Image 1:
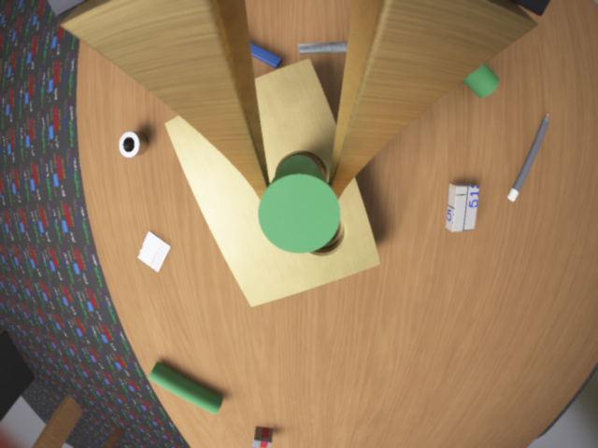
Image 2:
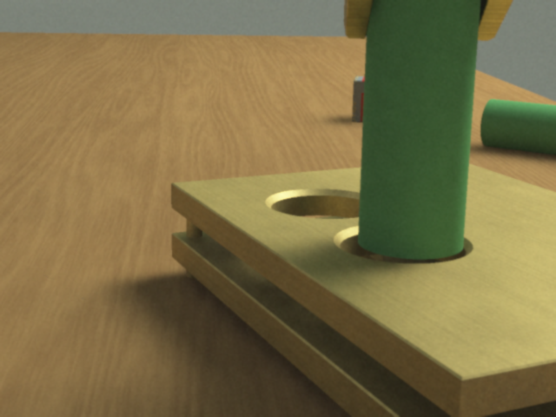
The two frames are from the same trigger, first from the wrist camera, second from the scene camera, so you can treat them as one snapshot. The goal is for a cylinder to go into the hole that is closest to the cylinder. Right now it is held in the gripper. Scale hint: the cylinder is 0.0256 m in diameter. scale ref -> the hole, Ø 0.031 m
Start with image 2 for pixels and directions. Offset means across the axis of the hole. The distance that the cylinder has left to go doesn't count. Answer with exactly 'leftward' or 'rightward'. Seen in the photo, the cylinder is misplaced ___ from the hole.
rightward
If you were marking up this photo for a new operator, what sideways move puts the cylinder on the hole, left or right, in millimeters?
Left, 1.8 mm
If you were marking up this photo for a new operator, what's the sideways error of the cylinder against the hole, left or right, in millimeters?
Right, 1.8 mm
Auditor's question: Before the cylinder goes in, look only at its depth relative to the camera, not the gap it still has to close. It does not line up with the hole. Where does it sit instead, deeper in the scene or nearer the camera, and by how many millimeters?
Nearer the camera, 1.2 mm
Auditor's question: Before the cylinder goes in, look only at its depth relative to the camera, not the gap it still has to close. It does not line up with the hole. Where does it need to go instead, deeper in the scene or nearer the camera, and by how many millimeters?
Deeper in the scene, 1.2 mm
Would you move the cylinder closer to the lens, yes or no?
No
